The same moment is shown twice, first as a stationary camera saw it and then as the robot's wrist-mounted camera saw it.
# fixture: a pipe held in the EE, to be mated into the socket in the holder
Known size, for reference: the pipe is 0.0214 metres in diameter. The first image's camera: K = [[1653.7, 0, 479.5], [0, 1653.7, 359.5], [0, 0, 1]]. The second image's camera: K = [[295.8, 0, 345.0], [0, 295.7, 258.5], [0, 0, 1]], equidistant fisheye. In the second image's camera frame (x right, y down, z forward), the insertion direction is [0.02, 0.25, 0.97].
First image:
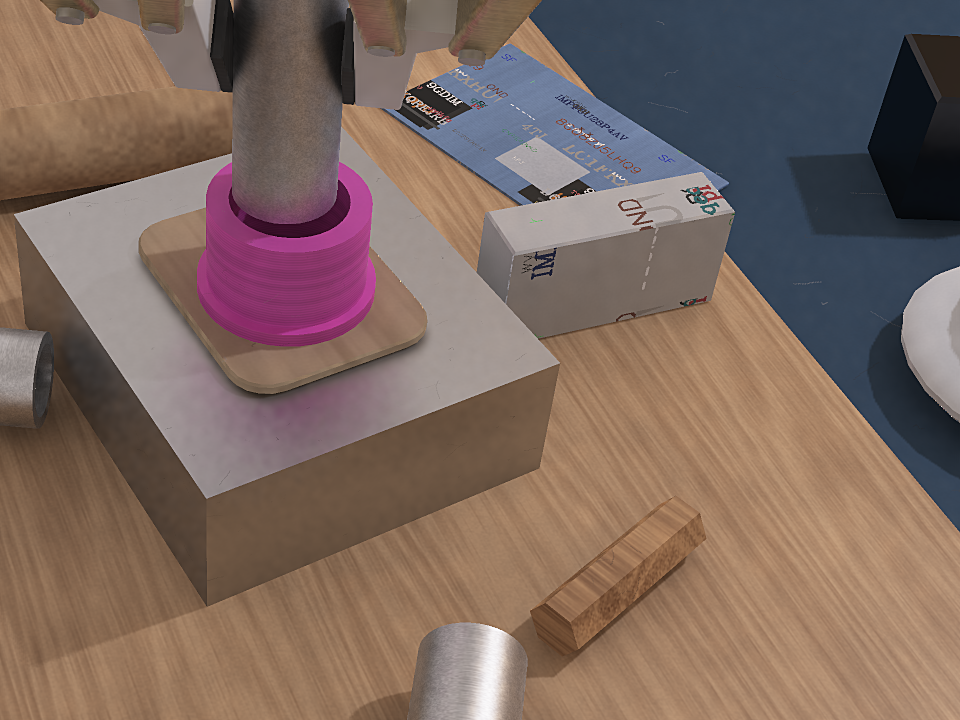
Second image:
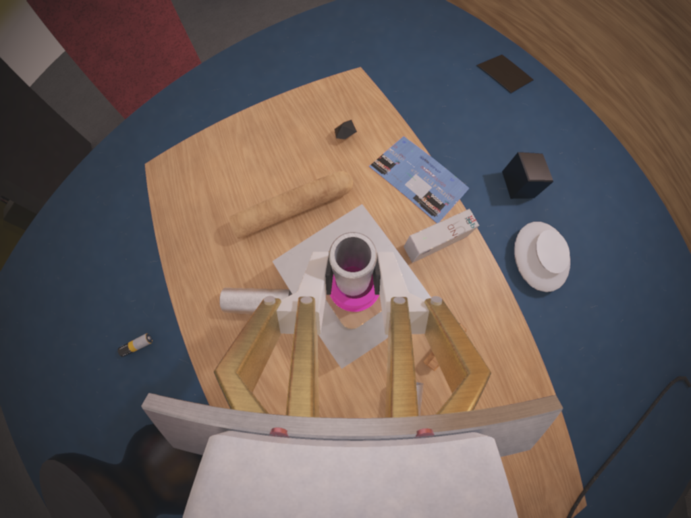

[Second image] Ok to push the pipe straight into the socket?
Yes. It's lined up and straight, so slide it straight in.
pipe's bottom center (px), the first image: [284, 191]
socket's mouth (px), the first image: [289, 199]
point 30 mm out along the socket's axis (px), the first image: [294, 76]
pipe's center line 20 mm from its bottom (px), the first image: [287, 110]
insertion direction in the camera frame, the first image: [-0.11, 0.72, 0.68]
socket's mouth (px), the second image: [354, 279]
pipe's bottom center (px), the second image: [352, 279]
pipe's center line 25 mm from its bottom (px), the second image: [352, 270]
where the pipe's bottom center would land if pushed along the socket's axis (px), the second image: [352, 279]
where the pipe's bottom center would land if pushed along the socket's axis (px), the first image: [284, 198]

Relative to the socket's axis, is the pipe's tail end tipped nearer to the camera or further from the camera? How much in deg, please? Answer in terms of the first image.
0°
